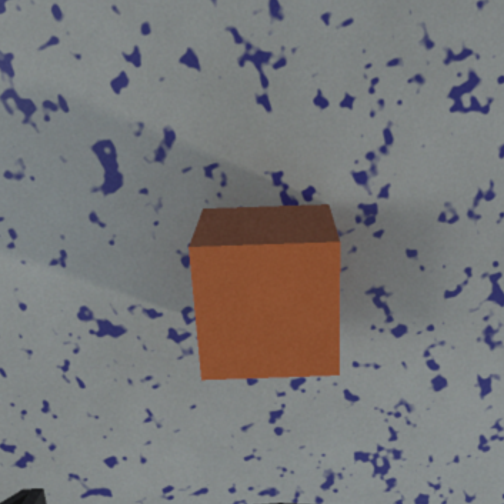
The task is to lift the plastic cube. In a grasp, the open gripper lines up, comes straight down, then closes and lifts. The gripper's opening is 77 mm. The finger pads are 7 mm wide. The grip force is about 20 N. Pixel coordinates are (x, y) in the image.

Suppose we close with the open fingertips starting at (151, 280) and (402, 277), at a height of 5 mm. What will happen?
It's held firmly, and lifts cleanly.
